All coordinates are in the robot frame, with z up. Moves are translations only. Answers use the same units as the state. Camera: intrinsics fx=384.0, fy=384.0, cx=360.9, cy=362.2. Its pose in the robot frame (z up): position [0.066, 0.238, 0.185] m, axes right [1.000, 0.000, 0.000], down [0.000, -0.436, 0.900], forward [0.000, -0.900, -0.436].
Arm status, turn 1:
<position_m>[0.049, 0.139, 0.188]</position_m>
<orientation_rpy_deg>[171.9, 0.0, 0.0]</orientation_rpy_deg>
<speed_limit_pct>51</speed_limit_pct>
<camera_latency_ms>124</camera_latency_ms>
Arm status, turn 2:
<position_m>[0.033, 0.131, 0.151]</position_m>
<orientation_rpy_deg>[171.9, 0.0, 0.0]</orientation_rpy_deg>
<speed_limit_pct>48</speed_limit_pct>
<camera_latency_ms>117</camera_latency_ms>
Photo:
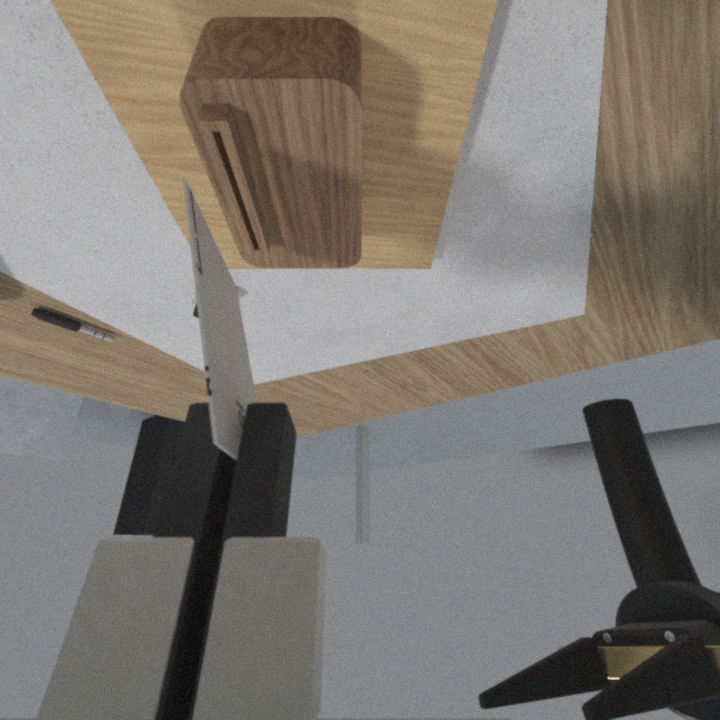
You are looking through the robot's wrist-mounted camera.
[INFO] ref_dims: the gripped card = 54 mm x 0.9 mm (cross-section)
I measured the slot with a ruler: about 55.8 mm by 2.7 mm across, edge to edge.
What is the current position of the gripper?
[0.033, 0.131, 0.151]

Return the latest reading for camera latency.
117 ms

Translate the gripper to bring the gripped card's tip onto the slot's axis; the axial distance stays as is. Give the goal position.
[0.040, 0.131, 0.151]
